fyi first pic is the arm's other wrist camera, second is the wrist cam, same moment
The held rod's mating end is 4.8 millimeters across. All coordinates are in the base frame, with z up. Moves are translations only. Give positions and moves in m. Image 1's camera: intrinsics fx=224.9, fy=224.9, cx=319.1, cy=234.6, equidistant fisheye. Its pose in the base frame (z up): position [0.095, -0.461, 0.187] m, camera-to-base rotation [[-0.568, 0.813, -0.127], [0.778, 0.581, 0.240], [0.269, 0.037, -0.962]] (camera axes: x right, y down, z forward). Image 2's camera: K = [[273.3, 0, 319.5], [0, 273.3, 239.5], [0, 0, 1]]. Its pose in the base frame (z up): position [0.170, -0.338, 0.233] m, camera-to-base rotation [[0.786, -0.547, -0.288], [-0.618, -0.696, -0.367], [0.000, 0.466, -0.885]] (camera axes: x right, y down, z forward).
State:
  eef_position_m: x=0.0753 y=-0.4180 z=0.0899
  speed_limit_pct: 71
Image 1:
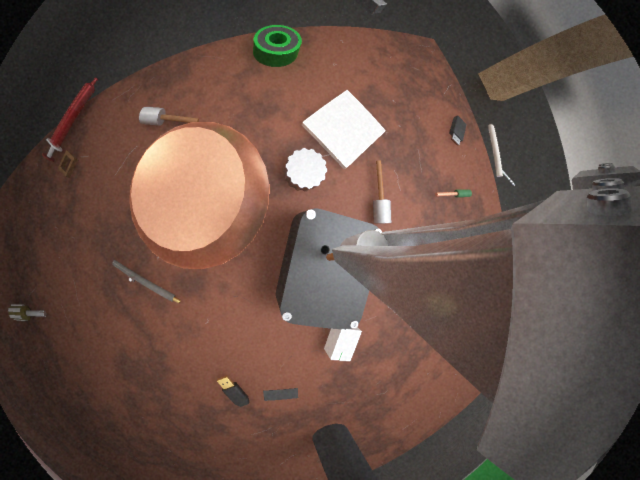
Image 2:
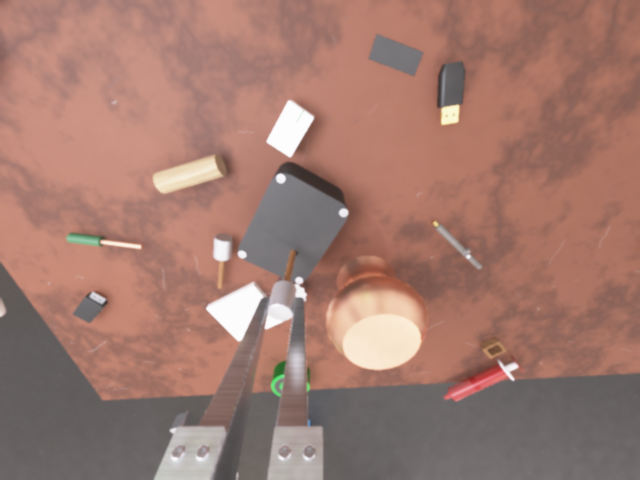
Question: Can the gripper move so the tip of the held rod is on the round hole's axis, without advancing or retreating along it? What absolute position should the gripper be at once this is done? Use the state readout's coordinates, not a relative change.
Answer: x=0.0726 y=-0.4216 z=0.0899
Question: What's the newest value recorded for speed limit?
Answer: 71%
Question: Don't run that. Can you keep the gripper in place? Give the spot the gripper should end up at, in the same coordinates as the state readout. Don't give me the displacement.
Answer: x=0.0753 y=-0.4180 z=0.0899
